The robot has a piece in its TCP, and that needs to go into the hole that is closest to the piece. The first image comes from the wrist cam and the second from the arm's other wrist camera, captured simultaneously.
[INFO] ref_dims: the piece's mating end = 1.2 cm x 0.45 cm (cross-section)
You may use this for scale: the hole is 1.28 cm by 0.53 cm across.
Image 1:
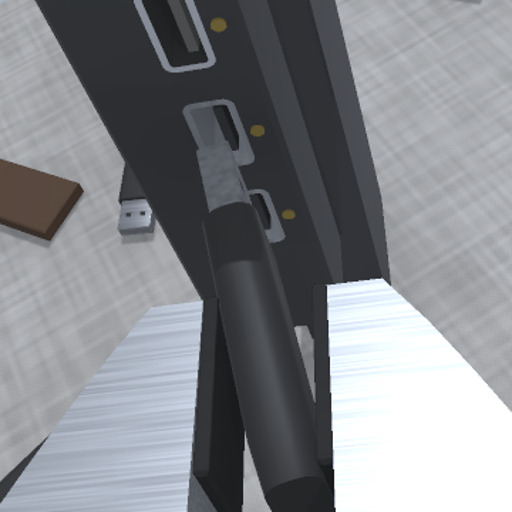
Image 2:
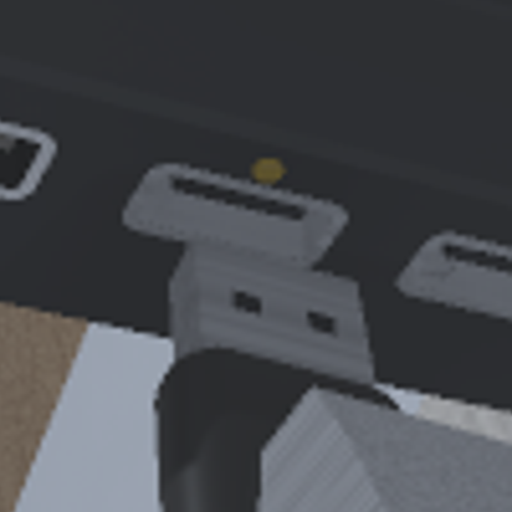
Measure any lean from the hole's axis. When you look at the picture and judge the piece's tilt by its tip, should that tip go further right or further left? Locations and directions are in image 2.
The tip should go further right.
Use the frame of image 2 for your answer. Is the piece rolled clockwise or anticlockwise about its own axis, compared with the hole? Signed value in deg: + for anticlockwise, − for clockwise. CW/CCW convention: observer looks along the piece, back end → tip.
0
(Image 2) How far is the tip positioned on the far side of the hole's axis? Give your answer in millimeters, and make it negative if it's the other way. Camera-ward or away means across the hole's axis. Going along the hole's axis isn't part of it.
1
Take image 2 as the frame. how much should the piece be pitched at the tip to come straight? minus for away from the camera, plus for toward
+13°
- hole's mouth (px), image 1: (219, 135)
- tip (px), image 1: (223, 172)
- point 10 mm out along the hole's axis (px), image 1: (218, 193)
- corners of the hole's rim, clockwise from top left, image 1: (188, 109), (226, 103), (248, 159), (213, 165)
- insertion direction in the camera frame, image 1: [-0.02, -0.75, 0.66]
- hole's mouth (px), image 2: (235, 217)
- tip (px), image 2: (263, 282)
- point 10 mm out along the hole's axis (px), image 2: (242, 335)
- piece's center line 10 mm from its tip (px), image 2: (276, 383)
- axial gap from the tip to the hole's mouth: 5 mm
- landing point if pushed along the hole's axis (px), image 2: (259, 221)
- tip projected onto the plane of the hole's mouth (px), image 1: (223, 142)
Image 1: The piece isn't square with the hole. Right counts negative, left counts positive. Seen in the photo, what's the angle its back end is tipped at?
-11°
